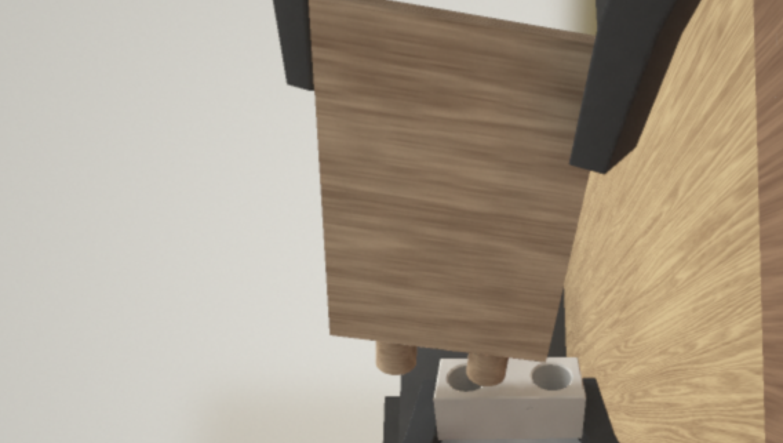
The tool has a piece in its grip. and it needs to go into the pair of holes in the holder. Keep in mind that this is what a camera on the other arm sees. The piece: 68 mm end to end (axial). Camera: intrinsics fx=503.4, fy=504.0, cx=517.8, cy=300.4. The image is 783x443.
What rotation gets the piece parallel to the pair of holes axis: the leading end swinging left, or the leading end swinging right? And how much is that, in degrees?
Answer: Right, 8°
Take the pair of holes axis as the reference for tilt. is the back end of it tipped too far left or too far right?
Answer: right
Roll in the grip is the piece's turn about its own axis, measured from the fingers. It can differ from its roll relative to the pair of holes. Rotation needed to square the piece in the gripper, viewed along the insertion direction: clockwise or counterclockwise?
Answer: Clockwise
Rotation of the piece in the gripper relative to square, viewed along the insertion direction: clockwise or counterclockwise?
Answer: Counterclockwise
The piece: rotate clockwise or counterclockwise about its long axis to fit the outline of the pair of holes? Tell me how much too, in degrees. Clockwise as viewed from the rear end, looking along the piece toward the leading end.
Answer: Counterclockwise, 2°
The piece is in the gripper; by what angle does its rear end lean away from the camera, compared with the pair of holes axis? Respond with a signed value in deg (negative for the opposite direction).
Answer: -1
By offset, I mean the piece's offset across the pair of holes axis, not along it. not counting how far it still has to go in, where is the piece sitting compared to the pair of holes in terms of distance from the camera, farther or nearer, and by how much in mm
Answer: nearer, 3 mm
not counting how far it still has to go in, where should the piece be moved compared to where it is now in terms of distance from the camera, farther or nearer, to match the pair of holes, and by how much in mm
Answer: farther, 3 mm
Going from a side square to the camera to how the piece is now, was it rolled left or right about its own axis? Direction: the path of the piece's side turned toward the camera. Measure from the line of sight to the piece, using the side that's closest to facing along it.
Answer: Left
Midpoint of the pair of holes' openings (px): [509, 376]
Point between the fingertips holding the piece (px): [461, 115]
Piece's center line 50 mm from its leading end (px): [461, 139]
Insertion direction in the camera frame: [0.00, 0.84, 0.54]
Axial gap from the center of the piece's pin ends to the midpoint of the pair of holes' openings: 6 mm
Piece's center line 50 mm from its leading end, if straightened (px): [417, 135]
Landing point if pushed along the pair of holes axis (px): [443, 391]
